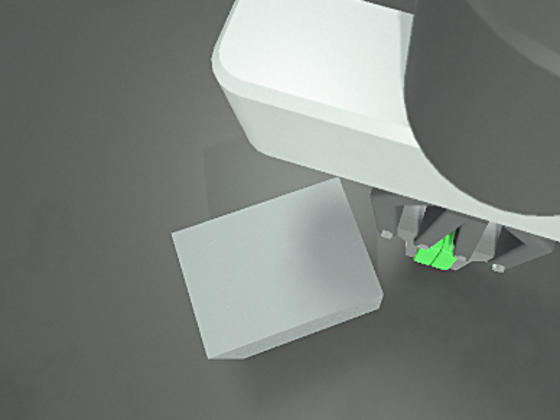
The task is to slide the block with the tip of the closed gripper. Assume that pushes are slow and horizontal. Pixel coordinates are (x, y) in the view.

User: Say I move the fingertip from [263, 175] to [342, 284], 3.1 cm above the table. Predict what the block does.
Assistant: It slides, and turns clockwise by about 50° (seen from above).
